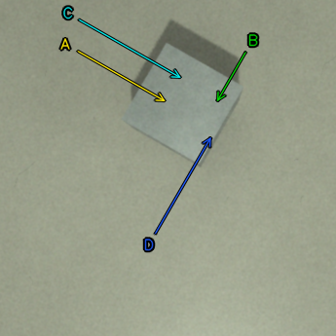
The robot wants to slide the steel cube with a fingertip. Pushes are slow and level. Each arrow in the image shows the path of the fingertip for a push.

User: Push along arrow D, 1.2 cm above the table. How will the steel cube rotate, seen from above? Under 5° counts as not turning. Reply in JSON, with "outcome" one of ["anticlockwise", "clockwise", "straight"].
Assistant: {"outcome": "anticlockwise"}
